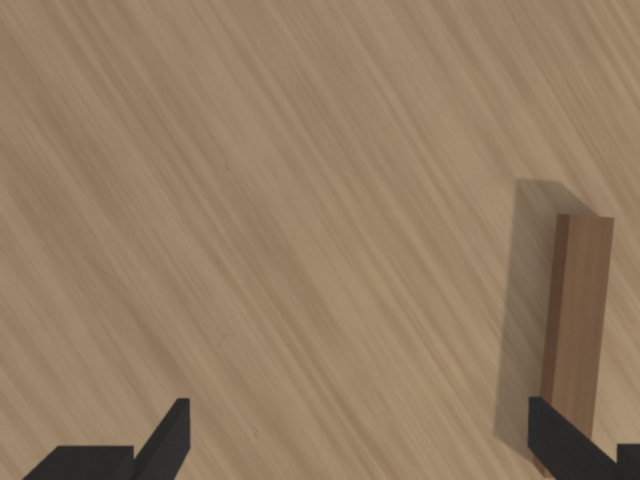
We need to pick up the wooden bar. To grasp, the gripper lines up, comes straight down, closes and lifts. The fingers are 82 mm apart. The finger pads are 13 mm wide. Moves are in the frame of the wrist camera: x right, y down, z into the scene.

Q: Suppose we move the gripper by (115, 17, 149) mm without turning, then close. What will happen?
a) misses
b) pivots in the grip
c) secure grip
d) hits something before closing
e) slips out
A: c

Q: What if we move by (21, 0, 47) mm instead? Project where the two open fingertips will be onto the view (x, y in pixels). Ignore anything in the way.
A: (289, 376) and (540, 375)

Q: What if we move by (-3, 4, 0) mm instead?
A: (177, 437) and (513, 436)

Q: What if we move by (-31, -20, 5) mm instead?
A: (71, 336) and (396, 334)

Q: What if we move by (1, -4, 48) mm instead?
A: (228, 364) and (478, 364)

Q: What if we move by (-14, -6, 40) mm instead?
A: (175, 364) and (437, 363)

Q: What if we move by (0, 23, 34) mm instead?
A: (215, 463) and (486, 462)
